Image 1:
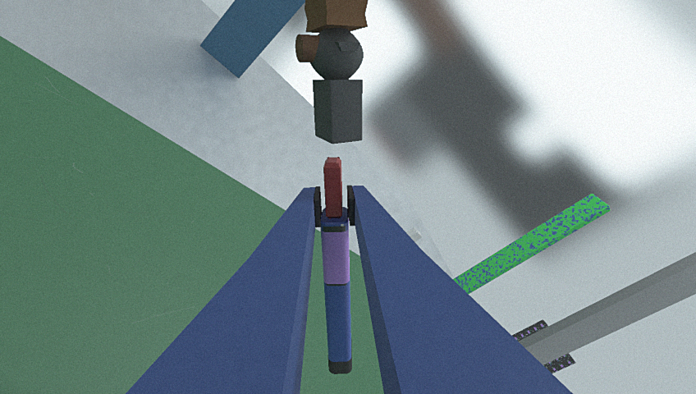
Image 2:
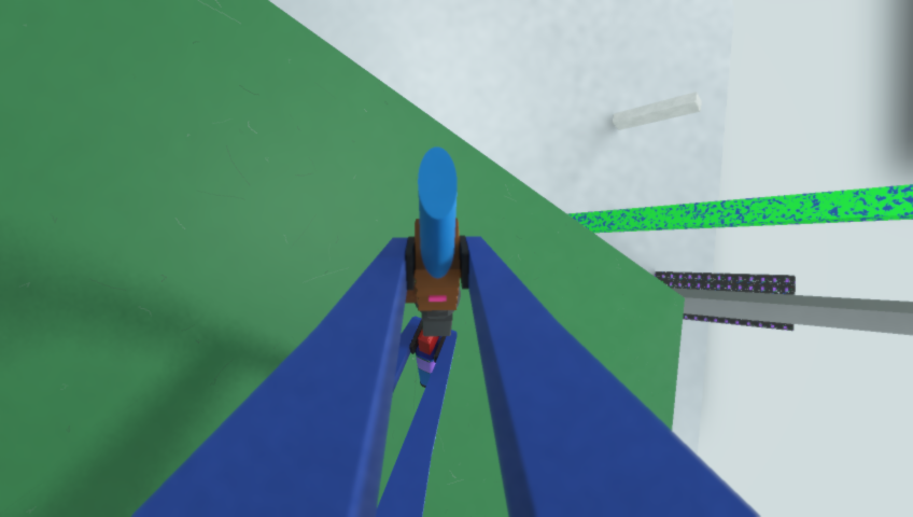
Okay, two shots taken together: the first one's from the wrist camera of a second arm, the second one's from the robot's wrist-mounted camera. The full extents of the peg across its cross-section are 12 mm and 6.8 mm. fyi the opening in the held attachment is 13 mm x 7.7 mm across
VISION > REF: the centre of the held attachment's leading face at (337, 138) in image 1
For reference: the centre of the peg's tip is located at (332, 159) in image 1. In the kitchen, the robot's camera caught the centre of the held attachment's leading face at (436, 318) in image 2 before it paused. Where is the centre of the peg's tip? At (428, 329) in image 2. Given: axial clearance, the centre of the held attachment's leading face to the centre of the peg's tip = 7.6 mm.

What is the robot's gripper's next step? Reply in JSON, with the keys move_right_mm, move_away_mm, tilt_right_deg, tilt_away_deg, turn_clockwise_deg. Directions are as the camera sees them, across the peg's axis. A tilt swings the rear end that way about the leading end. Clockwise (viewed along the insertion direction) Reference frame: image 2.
{"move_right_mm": -4.1, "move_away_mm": -3.3, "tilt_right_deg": 0, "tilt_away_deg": 1, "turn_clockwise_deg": 26}
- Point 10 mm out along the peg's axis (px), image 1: (331, 134)
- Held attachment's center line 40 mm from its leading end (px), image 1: (335, 24)
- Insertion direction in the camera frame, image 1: [0.02, 0.93, 0.37]
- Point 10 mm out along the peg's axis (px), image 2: (428, 323)
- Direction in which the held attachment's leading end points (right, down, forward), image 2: [-0.05, 0.47, 0.88]
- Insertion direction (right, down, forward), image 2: [-0.05, 0.48, 0.87]
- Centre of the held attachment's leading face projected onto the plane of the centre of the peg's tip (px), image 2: (436, 323)
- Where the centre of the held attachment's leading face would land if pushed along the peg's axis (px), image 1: (338, 156)
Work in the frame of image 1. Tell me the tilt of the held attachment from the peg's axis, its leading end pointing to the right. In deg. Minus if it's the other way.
0
